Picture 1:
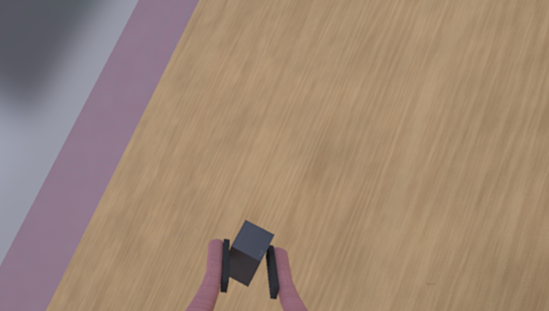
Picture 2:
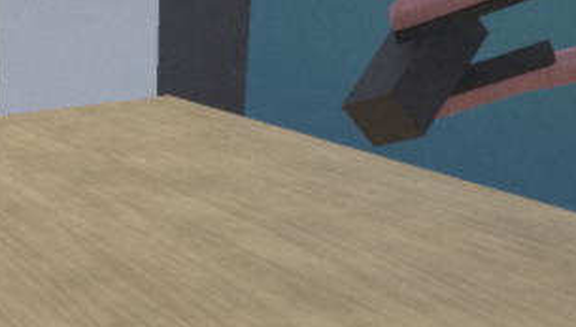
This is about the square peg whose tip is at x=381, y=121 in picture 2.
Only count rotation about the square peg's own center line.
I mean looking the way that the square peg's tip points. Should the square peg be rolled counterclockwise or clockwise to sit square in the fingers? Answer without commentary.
counterclockwise
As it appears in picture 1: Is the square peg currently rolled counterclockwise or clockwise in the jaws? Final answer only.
clockwise
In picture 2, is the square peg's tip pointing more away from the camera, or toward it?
toward
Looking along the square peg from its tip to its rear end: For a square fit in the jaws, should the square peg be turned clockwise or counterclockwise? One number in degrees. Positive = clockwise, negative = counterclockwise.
+22
